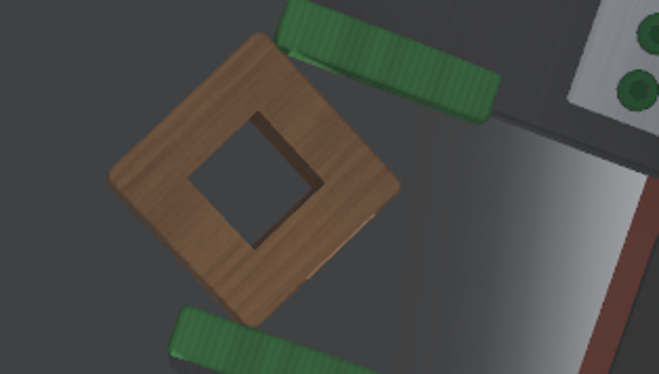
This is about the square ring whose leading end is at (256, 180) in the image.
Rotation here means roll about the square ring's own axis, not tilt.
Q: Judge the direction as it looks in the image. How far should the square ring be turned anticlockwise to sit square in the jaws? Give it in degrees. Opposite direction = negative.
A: 27
